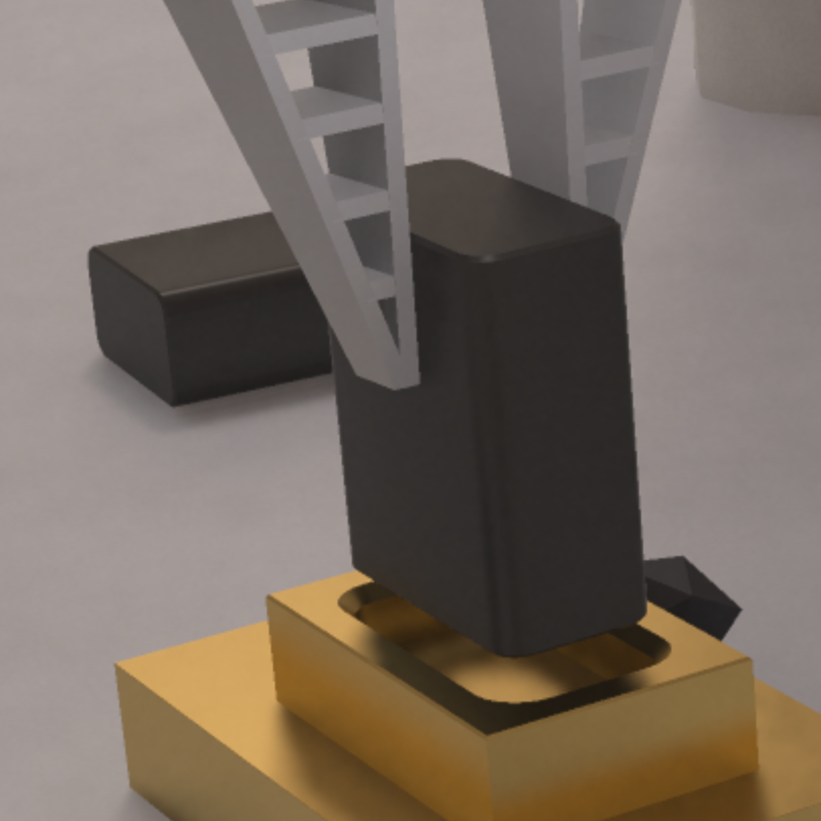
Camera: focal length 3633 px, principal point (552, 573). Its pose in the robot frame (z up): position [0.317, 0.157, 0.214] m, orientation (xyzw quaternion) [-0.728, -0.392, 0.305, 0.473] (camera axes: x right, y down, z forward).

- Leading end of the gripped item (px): (496, 591)
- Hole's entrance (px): (500, 624)
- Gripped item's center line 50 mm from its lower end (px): (463, 205)
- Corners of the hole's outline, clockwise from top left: (340, 596), (493, 553), (670, 653), (508, 702)
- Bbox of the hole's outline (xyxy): [340, 553, 670, 702]
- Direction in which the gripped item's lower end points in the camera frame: [0.07, 0.93, 0.37]
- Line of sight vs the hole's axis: 67.8°
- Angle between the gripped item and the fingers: 3.6°
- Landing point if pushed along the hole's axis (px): (499, 623)
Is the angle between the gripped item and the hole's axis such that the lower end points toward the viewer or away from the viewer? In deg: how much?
Away, 0.2°
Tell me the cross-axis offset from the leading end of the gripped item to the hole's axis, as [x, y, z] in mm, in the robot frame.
[0.3, 0.0, 0.0]
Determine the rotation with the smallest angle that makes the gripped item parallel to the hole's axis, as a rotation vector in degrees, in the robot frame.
[0, 0, 0]
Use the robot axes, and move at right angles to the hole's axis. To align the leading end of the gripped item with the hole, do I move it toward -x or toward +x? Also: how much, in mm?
+x, 0.3 mm
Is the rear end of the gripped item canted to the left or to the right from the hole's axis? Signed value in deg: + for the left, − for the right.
+0.1
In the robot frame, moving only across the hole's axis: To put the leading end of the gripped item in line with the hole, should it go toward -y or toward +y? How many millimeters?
0.0 mm
